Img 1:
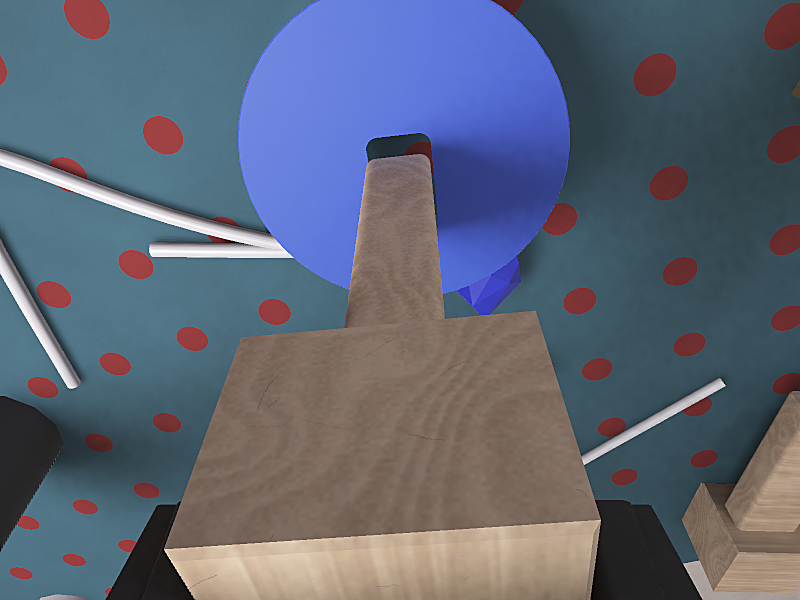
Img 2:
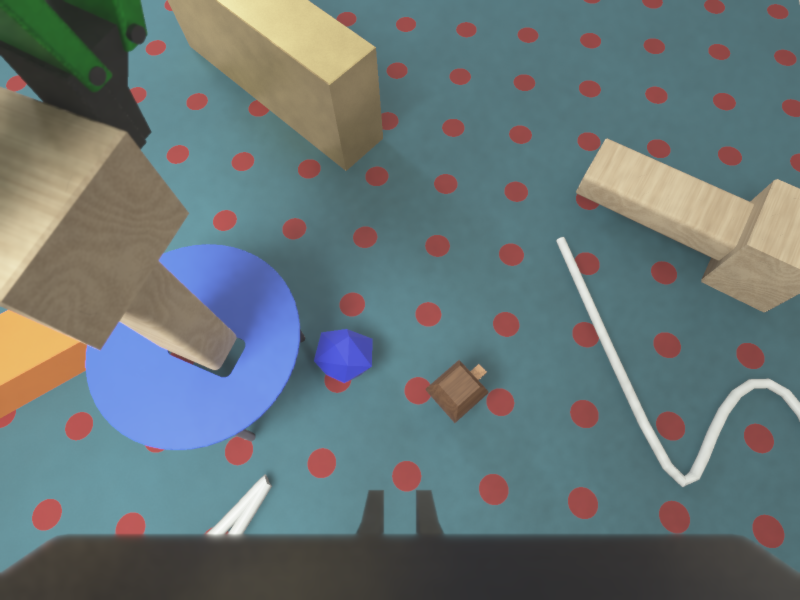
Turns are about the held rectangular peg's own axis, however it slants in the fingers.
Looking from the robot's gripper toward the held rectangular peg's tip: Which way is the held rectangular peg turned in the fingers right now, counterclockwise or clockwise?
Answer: counterclockwise
